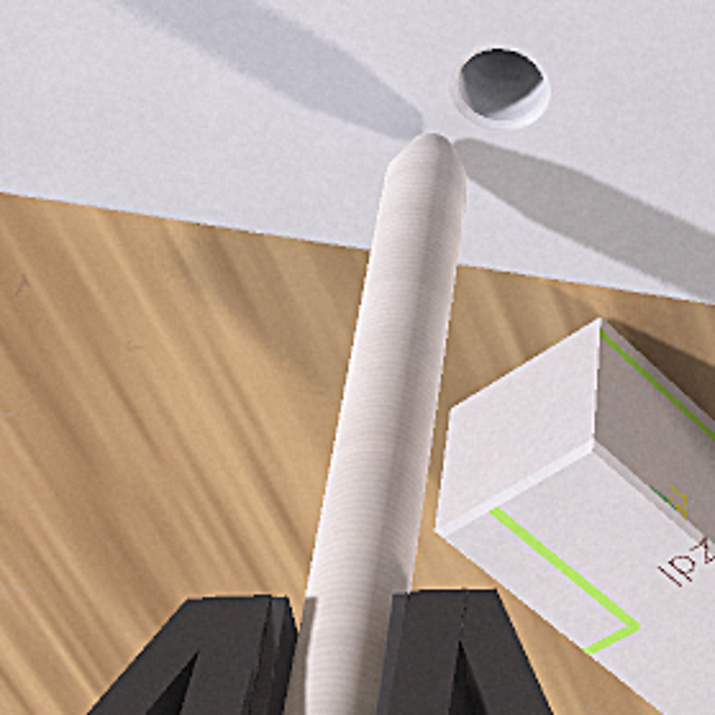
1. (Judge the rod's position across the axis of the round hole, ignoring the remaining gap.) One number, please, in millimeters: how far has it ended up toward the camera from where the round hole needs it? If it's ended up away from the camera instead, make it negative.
-4.9 mm
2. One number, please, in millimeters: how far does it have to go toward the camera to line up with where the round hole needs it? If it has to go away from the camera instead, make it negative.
+4.9 mm
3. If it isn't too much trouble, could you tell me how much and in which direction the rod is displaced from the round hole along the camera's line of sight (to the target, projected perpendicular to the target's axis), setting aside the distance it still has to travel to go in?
4.9 mm away from the camera
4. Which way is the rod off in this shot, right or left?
It's off to the left.
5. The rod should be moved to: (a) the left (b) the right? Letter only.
b
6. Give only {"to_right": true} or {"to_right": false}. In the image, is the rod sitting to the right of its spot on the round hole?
{"to_right": false}
